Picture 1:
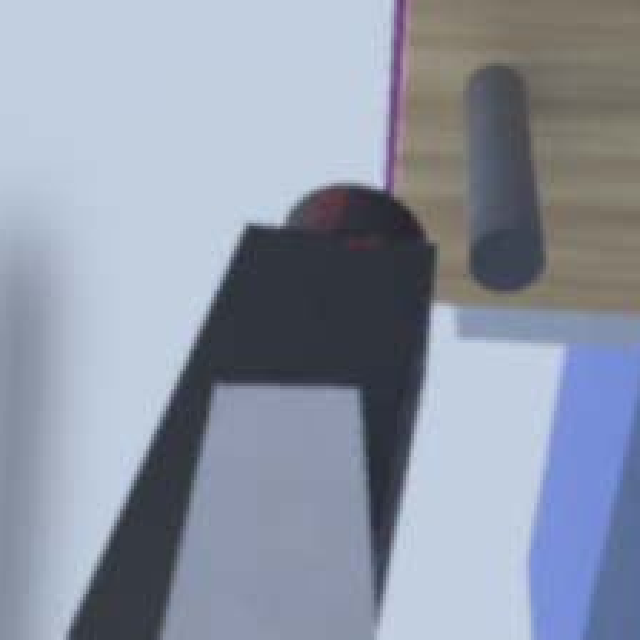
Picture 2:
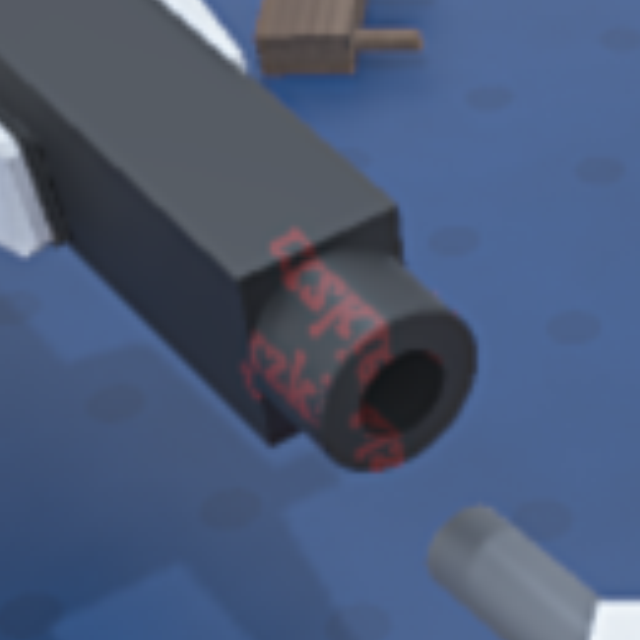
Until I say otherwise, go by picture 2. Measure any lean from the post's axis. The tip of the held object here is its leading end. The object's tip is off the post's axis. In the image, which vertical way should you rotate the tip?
Up
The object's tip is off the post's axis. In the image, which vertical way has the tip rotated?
Down
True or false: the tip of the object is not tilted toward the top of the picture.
True
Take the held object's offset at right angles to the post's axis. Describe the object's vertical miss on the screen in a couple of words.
Too far up
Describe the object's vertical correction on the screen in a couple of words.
Move it down
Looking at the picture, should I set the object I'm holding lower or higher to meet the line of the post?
lower
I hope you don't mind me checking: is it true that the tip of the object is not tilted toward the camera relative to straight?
Yes
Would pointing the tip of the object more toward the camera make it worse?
No
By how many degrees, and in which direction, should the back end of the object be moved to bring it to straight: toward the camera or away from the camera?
5°, away from the camera
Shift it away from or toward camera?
Away
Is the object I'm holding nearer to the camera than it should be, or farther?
It's nearer than it should be.
